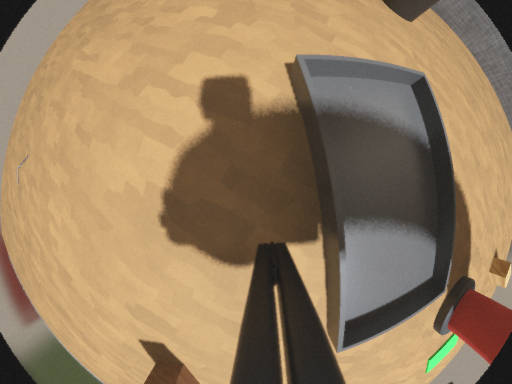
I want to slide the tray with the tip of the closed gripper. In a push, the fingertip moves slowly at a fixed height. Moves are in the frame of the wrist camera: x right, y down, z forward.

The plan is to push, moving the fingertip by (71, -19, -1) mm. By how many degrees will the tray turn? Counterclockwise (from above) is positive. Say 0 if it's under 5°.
0

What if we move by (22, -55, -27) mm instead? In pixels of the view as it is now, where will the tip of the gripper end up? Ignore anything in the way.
(328, 142)

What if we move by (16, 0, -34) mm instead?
(318, 278)
